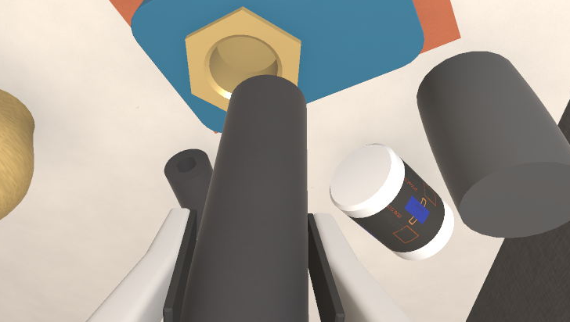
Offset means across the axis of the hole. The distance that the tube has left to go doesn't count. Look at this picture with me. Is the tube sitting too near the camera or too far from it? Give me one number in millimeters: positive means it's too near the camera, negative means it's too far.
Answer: +6.9 mm
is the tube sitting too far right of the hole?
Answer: yes
